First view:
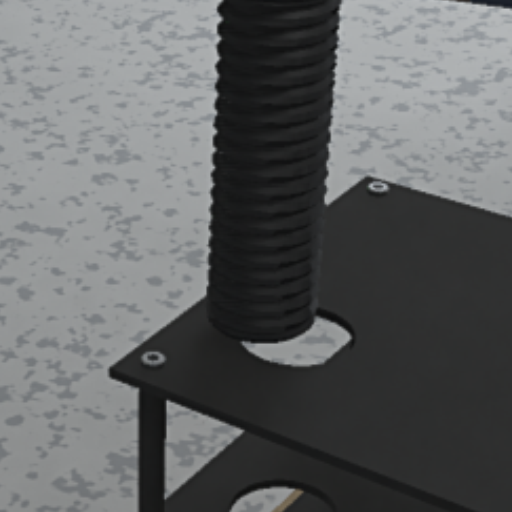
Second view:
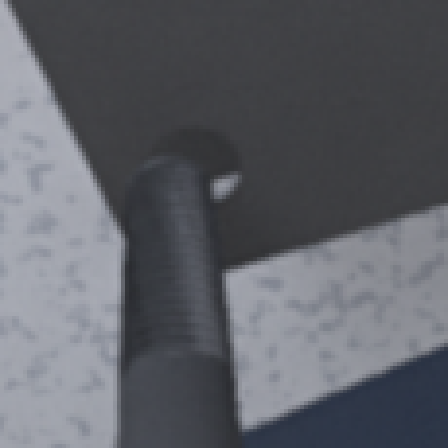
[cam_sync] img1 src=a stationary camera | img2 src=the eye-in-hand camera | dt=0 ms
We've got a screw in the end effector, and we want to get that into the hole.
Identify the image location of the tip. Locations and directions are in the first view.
(260, 316)
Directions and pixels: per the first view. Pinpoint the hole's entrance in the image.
(296, 334)
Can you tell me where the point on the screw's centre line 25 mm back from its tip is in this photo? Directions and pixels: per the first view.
(268, 189)
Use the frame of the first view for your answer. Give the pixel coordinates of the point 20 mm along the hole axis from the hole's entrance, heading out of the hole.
(304, 234)
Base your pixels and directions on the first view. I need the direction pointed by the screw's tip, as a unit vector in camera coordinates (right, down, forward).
[0.03, 0.81, 0.59]
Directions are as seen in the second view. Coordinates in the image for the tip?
(169, 193)
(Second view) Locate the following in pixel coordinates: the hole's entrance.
(192, 170)
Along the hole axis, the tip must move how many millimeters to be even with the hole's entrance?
3 mm
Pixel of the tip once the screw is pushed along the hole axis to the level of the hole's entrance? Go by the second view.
(169, 187)
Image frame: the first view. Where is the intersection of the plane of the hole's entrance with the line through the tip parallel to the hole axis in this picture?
(260, 329)
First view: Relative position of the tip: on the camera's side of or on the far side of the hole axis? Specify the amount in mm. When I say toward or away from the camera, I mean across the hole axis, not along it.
1 mm to the far side
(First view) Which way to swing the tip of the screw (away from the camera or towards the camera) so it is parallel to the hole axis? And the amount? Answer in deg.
0.0°
